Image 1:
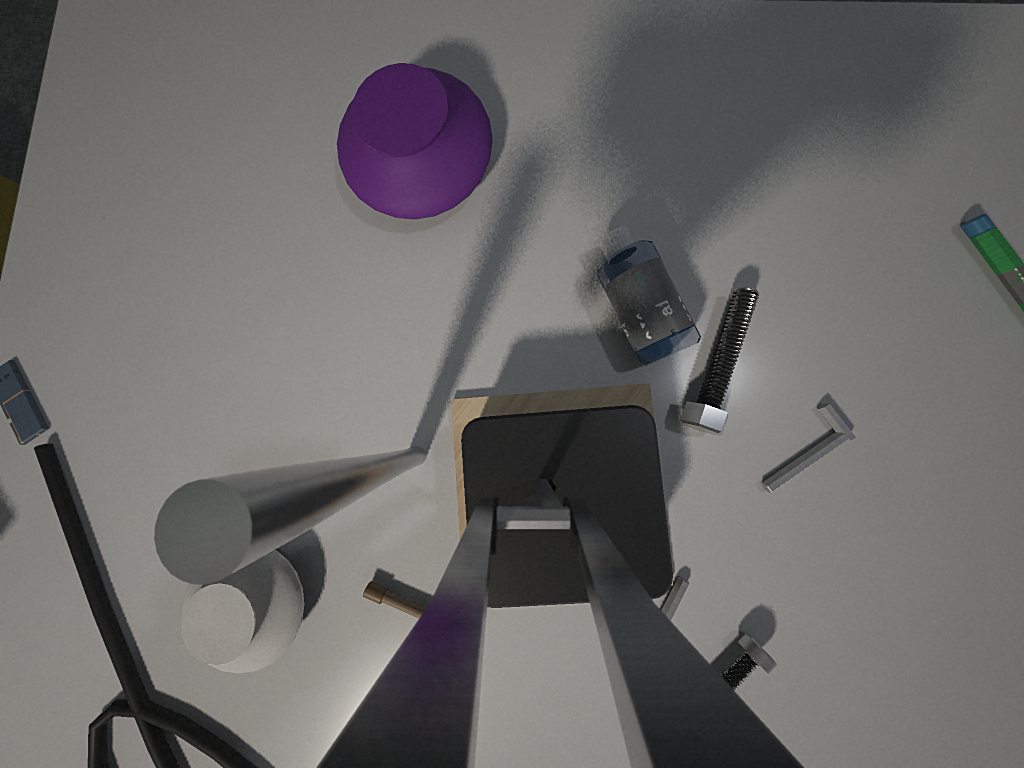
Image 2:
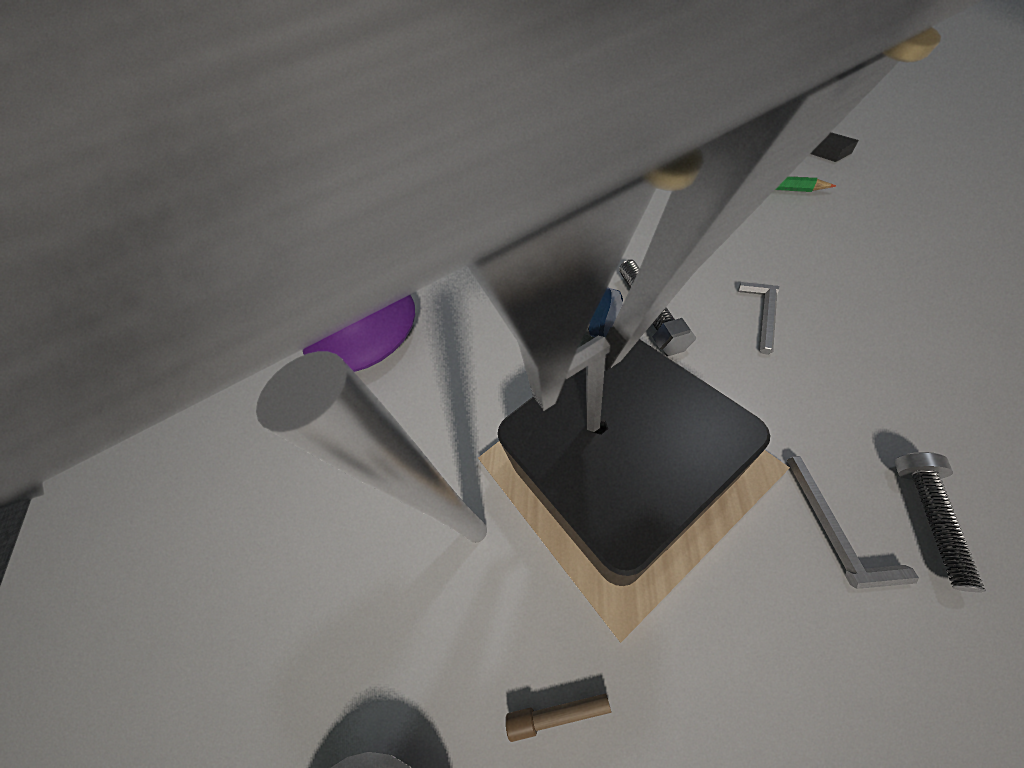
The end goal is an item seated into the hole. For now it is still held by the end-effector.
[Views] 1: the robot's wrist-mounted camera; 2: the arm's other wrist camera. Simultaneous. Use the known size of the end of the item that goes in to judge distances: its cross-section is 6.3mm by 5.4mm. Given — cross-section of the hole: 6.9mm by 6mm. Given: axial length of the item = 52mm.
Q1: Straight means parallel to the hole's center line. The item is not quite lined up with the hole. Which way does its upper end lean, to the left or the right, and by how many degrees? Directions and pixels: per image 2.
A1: To the right, 2°

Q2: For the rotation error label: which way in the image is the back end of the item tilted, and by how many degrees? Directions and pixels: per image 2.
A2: Right, 2°

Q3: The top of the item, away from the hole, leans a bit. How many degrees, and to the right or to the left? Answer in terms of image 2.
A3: 2° to the right

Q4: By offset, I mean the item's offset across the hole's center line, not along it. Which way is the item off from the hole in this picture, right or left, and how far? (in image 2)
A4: Left, 2.5 mm

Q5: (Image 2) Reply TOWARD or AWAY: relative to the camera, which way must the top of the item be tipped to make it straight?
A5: TOWARD

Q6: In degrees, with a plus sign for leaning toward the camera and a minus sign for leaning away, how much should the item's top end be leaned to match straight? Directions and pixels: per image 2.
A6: +2°
